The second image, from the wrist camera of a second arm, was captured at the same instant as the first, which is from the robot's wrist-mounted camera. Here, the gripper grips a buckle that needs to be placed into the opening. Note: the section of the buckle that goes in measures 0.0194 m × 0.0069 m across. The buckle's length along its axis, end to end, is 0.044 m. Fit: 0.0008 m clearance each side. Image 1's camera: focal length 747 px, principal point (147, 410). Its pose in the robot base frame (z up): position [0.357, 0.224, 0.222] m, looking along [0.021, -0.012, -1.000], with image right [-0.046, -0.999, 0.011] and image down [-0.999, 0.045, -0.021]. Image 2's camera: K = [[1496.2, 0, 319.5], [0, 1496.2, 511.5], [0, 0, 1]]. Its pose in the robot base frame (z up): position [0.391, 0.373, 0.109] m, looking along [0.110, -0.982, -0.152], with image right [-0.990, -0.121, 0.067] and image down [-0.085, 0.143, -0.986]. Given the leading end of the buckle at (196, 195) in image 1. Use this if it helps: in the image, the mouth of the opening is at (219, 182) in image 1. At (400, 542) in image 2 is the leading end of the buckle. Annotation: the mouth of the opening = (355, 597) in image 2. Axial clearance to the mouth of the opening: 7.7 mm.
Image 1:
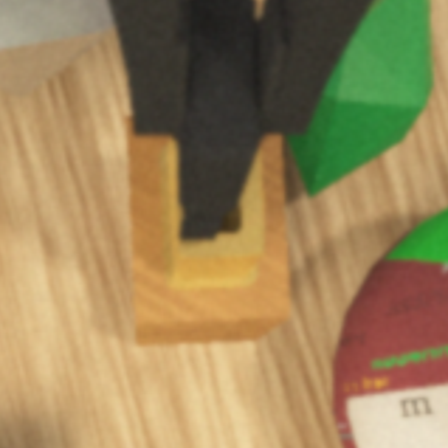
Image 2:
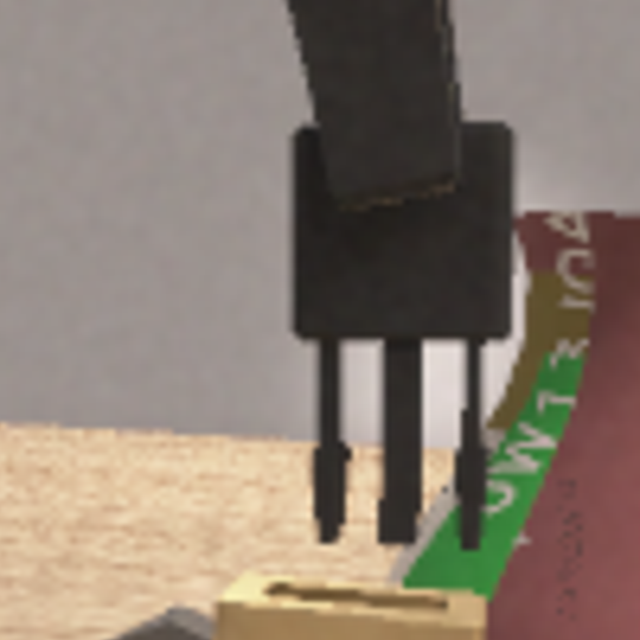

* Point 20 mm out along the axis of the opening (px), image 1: (231, 144)
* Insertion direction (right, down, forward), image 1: [-0.01, 0.02, 1.00]
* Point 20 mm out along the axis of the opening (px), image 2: (368, 423)
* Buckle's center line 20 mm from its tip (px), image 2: (401, 359)
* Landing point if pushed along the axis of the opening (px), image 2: (394, 610)
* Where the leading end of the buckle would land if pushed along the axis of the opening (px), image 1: (193, 207)
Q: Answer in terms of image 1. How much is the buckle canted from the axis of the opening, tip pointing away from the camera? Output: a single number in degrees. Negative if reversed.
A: -4
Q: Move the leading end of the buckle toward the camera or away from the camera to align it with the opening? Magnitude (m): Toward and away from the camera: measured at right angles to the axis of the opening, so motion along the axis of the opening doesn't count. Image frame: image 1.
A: Away, 0.0063 m
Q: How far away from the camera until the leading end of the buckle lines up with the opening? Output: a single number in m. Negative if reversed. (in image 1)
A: 0.0063
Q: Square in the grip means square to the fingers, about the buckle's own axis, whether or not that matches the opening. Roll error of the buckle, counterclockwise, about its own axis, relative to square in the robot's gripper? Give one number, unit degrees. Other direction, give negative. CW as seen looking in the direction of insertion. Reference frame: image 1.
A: 0
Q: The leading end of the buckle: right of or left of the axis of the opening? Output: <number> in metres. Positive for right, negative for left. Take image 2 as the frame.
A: 0.0045
